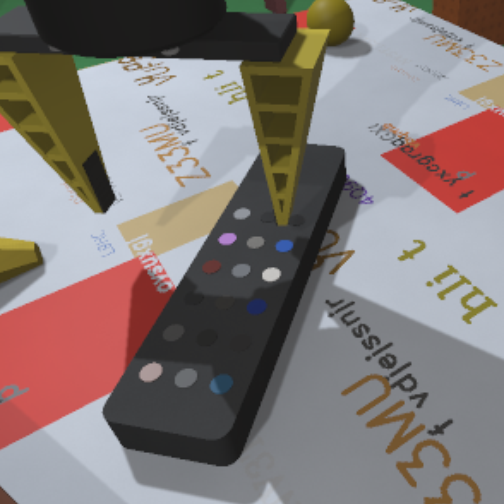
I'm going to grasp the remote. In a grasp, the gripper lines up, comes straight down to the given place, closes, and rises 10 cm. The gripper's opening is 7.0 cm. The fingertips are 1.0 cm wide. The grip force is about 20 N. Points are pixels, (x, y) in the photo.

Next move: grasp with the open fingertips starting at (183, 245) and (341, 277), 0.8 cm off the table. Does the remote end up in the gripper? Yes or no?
Yes
